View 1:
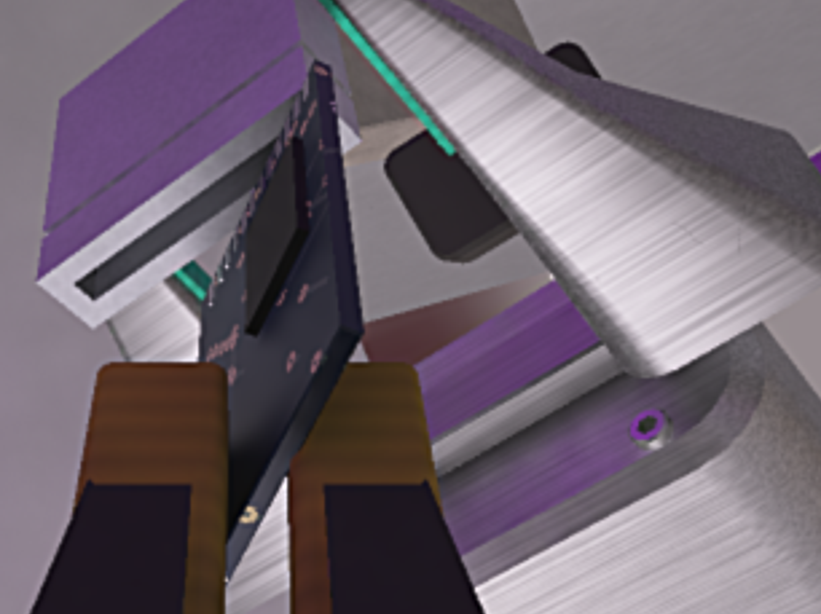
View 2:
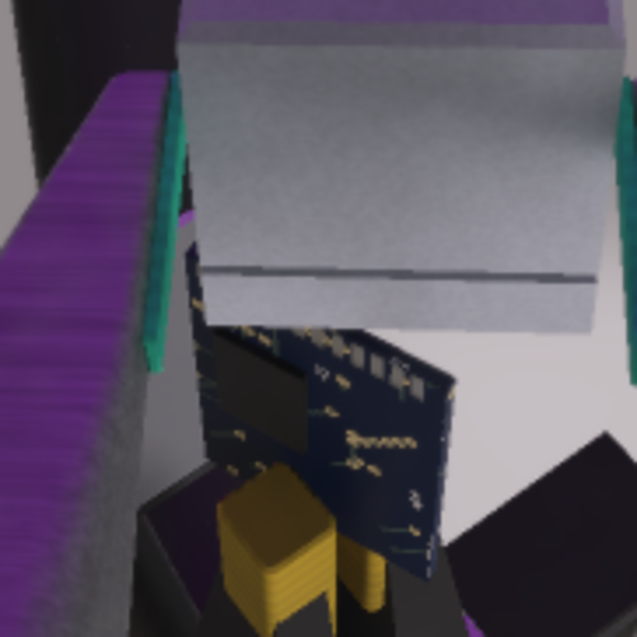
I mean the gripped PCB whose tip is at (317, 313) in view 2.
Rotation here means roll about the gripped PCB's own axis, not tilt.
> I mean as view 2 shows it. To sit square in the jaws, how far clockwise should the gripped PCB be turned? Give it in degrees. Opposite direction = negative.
22
